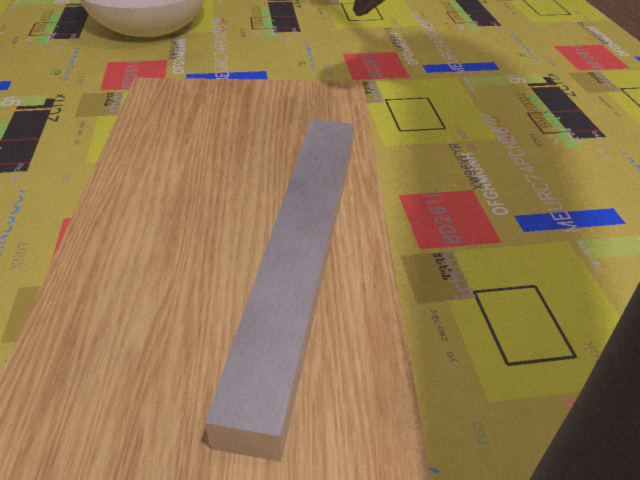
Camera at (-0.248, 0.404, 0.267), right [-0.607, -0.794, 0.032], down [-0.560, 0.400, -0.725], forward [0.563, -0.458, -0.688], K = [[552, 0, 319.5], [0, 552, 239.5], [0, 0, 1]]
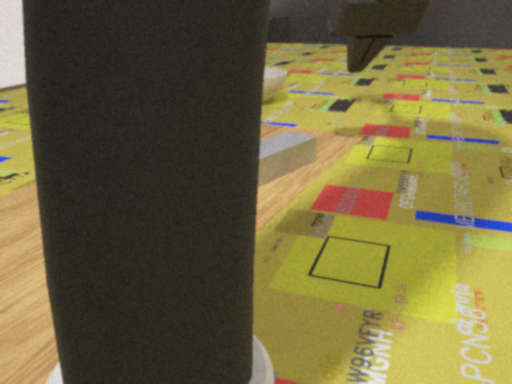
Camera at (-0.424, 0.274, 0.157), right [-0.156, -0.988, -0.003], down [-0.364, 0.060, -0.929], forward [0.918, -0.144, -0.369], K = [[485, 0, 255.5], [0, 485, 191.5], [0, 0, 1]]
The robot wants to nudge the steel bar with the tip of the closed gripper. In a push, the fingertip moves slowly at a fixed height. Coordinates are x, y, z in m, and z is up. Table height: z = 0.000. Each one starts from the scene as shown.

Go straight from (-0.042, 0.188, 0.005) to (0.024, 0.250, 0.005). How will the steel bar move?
It slides, and turns counterclockwise by about 25° (seen from above).

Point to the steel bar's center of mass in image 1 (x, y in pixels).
(300, 247)

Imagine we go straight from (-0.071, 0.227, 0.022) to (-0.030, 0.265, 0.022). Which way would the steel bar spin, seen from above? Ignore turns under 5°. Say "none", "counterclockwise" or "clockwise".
clockwise

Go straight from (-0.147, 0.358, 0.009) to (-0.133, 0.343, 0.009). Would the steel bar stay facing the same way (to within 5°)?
Yes

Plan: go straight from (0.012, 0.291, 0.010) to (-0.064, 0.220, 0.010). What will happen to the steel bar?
It slides, and turns clockwise by about 30° (seen from above).

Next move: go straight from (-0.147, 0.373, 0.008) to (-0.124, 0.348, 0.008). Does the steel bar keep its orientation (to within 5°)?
Yes

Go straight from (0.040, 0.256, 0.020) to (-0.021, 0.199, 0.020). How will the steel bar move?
It slides, and turns clockwise by about 20° (seen from above).

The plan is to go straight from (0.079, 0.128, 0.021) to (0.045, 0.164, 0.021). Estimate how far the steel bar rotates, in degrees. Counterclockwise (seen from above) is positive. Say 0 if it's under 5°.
0
